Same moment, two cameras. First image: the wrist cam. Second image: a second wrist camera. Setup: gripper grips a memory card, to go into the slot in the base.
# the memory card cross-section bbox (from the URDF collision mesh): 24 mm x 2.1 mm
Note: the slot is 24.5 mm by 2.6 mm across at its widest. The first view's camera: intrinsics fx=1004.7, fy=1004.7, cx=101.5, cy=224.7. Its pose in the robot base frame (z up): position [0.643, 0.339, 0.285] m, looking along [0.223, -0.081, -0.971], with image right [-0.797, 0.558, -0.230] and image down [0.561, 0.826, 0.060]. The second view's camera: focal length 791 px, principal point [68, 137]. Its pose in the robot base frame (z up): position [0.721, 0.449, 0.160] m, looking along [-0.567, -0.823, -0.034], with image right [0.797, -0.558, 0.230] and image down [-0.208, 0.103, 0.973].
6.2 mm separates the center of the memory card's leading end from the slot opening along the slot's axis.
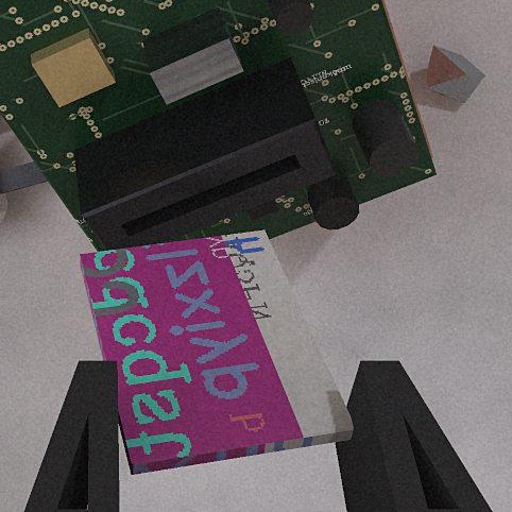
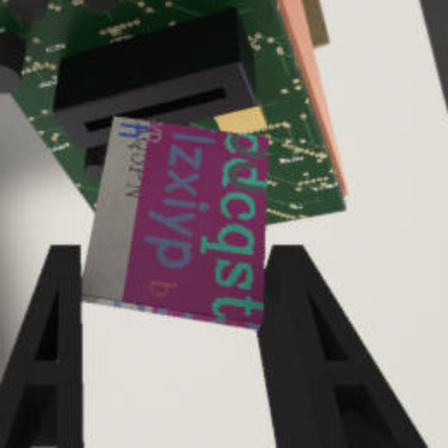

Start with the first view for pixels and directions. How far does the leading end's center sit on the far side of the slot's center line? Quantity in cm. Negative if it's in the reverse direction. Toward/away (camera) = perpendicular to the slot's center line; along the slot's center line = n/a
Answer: 0.1

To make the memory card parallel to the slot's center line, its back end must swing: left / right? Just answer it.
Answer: Left

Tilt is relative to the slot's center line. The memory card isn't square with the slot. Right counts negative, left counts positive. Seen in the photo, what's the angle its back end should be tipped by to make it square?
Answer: 5.6°

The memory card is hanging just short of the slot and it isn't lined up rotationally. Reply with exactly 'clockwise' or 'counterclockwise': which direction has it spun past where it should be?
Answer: clockwise

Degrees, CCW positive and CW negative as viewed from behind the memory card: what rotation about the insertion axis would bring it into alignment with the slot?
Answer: 25.2°

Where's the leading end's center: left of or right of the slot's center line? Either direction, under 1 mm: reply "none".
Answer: Left

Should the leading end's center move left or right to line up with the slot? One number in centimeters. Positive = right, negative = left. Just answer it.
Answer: 0.6

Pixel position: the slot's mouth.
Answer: [209, 196]

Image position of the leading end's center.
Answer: [172, 246]

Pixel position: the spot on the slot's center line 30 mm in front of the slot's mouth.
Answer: [255, 380]

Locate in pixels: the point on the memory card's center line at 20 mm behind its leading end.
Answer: [214, 365]

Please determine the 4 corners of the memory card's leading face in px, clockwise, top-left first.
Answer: [79, 253], [264, 228], [262, 241], [79, 265]

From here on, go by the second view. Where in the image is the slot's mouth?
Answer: [153, 110]

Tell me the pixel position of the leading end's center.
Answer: [189, 130]

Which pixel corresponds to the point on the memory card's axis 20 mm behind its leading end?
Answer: [177, 236]

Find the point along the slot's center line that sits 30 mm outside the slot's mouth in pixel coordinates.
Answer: [149, 264]

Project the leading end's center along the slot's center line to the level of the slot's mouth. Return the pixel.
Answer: [189, 101]

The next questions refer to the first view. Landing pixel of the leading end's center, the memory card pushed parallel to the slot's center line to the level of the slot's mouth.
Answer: [166, 213]

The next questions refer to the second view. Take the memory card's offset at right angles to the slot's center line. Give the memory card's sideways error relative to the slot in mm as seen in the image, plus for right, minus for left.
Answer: +6 mm

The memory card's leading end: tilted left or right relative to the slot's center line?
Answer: Right

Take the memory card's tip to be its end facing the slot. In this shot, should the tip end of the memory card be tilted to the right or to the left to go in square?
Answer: It should be tilted to the left.
